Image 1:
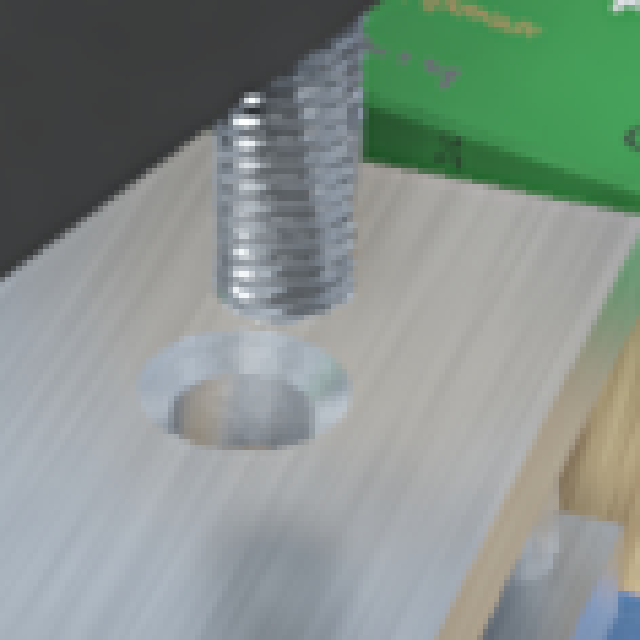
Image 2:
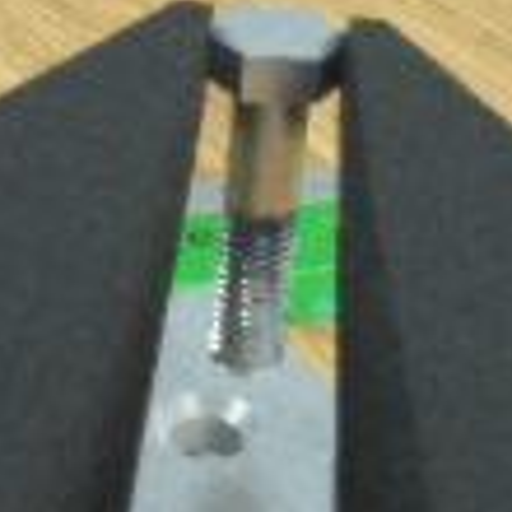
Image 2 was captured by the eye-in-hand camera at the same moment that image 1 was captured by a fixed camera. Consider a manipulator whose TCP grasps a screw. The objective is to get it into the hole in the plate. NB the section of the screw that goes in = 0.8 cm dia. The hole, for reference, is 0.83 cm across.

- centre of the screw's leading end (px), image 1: [283, 287]
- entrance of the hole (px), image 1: [244, 389]
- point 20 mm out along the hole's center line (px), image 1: [252, 82]
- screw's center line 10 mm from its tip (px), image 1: [287, 131]
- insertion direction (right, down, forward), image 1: [-0.06, 0.85, 0.52]
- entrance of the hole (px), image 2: [206, 424]
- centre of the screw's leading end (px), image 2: [246, 358]
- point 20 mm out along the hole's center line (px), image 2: [220, 262]
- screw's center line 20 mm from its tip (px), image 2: [262, 189]
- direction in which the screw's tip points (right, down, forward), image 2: [-0.10, 0.93, 0.35]
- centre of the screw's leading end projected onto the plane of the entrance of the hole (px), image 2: [239, 428]
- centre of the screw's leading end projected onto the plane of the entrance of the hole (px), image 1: [279, 420]
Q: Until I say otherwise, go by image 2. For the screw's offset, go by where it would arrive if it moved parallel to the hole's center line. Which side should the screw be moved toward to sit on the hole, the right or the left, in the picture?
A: left
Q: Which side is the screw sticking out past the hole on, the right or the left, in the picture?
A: right
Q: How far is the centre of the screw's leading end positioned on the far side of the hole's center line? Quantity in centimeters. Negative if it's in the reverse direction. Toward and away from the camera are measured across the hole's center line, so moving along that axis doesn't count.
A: -0.02
